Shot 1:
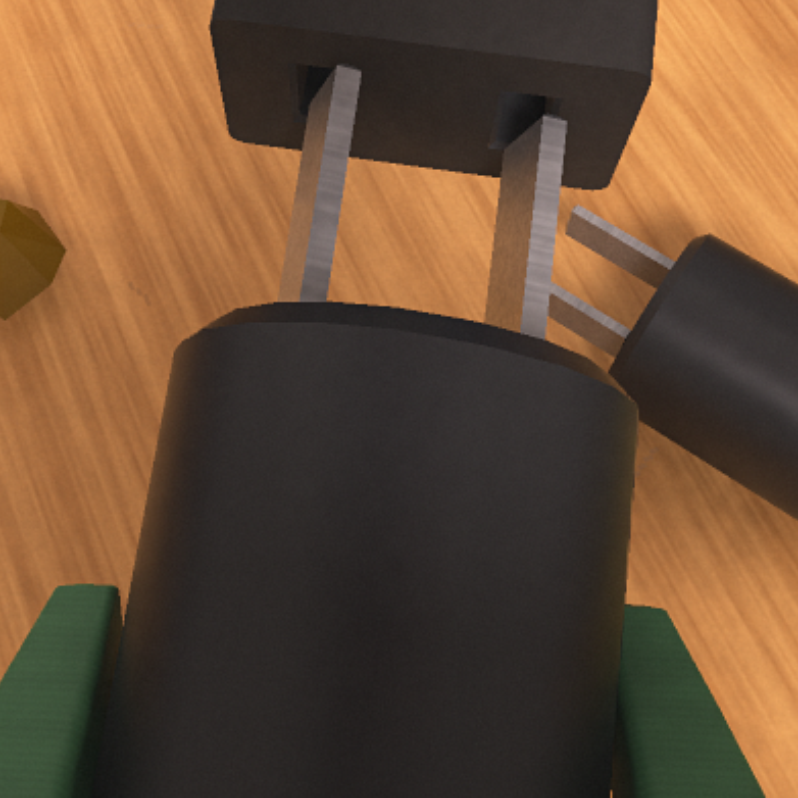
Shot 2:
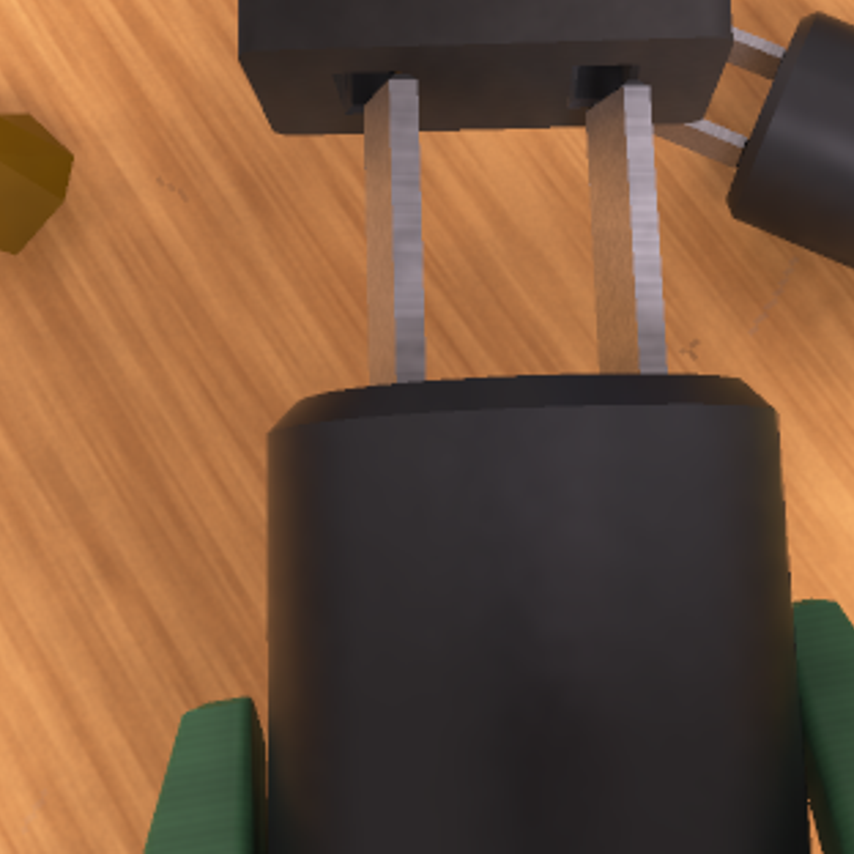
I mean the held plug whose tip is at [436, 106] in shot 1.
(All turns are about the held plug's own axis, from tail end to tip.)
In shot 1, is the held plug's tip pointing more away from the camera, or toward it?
away
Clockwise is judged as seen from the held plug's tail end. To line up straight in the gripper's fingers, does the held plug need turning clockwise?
no
